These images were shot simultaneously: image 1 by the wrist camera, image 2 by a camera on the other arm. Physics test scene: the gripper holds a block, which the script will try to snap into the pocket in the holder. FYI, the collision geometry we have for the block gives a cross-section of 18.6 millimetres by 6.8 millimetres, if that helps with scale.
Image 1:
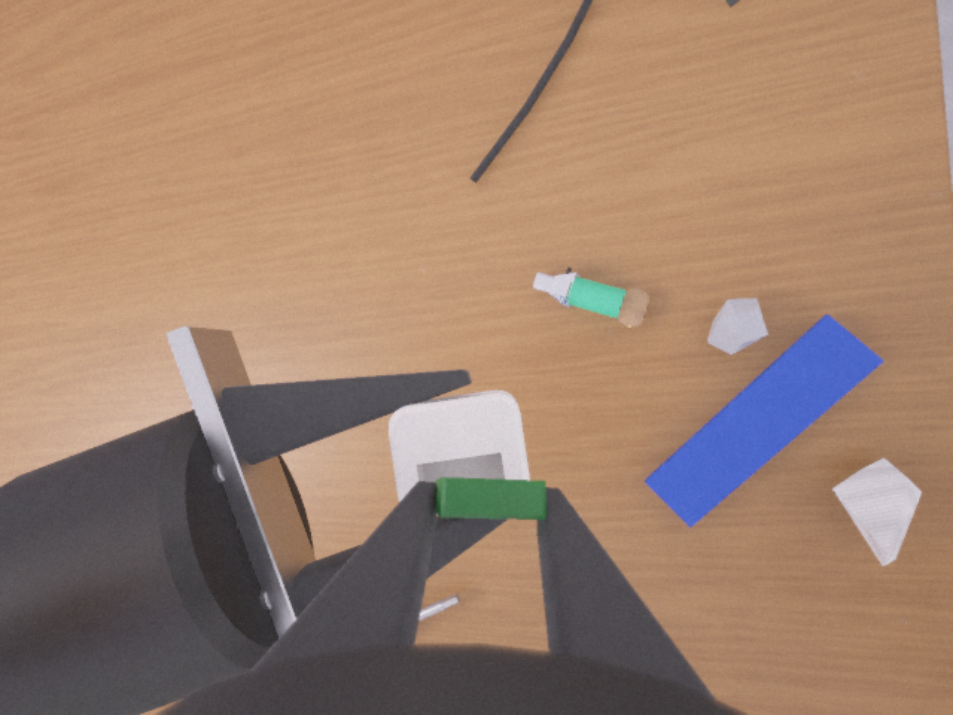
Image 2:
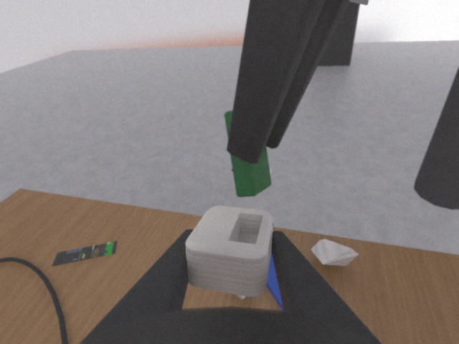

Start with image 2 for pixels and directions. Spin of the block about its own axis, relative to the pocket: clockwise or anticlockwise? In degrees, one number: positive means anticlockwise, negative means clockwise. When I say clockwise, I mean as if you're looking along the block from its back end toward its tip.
-11

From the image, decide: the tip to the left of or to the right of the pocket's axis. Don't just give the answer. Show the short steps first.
Tip at (255,191), pocket at (247,226)
Gap along the axis ≈ 12.6 mm
Pushed straight in, it lands at (254,222)
Its miss has a component of 7.1 px to the right
Scale that way ≈ 2.71 px/mm
Offset = 7.1 / 2.71 = 2.6 mm
Final answer: Right

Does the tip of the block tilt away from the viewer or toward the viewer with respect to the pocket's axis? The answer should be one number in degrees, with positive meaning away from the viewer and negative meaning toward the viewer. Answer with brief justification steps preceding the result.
Tip at (255,191)
10 mm back along its center line: (251,164)
If it were straight, that would be at (256,164)
The difference has a component of 1.7 px away from the viewer
At about 0.8 px/mm, that's 1.7 / 0.8 = 2.1 mm
Its back end leans asin(2.1 / 10) = 12° that way, so its tip points toward the viewer
Final answer: -12

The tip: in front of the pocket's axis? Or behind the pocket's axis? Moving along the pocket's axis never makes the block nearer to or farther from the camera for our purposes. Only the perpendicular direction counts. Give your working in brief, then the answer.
Image 2: tip at (255,191), pocket at (247,226)
Image 1: tip at (475,496), pocket at (461,477)
Let g be the gap along the axis, d the offset away from image 2's camera, and s the offset to the right in image 2
s ≈ 2.6 mm
In image 2 it looks 12.7 mm out along the axis: 0.87 g + 0.49 d - 0.01 s = 12.7
In image 1 it looks 4.3 mm across the axis (right is positive): 0.84 d + 0.54 s = 4.3
Solving: g = 12.7 mm, d = 3.4 mm
Final answer: Behind

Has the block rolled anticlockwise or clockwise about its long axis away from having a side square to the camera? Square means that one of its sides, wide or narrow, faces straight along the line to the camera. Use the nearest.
Clockwise

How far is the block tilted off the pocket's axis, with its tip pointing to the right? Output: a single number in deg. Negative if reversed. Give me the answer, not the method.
10

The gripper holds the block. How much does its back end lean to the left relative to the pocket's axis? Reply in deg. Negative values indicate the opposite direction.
10

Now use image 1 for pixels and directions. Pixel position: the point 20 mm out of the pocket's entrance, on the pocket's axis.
(455,498)

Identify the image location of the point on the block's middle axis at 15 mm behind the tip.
(484,497)

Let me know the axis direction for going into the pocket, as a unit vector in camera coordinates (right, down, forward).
[0.04, -0.01, 1.00]

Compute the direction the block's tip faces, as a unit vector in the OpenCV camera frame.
[-0.11, 0.22, 0.97]

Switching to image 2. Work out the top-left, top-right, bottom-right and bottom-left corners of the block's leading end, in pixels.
(239,197), (256,187), (269,186), (254,196)

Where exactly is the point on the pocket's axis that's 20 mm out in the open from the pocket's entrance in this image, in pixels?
(248,174)

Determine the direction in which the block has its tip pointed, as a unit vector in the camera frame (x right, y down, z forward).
[0.15, 0.98, 0.09]

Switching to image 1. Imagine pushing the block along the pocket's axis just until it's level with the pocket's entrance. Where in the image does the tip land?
(477,483)

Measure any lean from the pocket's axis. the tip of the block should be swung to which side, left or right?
right

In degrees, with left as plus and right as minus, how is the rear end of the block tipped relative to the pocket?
-9°
